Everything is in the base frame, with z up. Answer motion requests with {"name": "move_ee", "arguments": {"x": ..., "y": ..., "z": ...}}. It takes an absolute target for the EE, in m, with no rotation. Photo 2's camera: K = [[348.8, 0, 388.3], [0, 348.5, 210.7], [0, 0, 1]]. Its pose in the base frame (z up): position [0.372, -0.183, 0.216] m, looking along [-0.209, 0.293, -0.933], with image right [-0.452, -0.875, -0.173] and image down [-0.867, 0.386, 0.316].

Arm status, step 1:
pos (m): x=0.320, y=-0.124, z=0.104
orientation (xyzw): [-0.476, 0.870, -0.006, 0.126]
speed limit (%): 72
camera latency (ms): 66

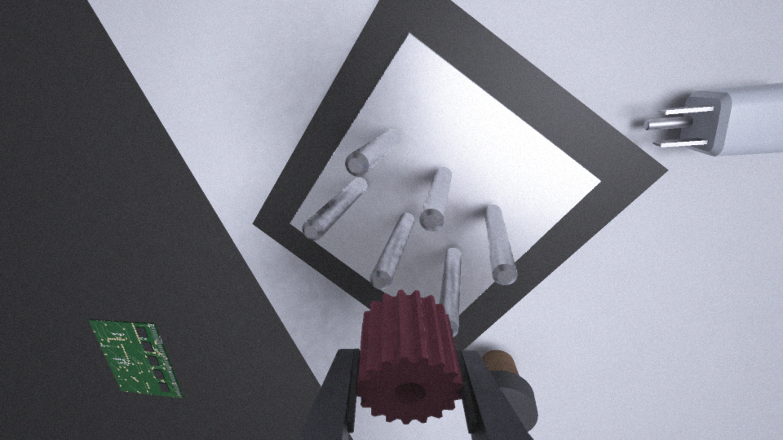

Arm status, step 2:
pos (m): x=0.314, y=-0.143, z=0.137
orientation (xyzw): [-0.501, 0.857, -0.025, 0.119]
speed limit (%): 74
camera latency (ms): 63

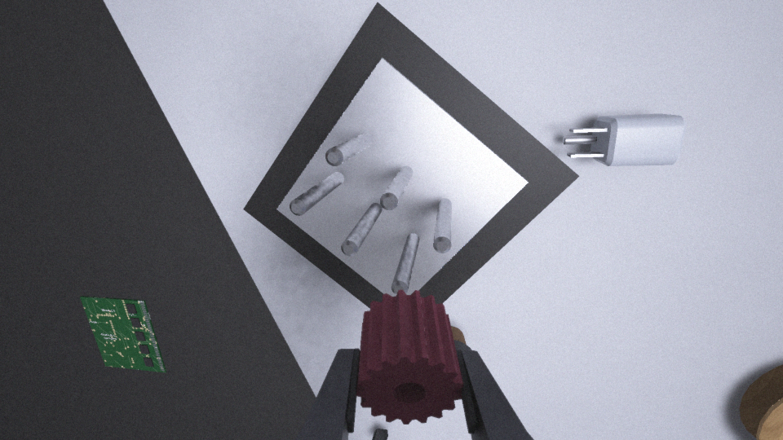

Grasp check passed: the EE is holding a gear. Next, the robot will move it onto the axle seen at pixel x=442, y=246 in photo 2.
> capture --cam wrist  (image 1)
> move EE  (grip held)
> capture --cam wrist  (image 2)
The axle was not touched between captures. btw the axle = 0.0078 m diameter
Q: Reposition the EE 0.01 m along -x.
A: {"name": "move_ee", "arguments": {"x": 0.304, "y": -0.143, "z": 0.137}}

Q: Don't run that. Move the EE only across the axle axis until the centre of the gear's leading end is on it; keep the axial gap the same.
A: {"name": "move_ee", "arguments": {"x": 0.315, "y": -0.154, "z": 0.137}}
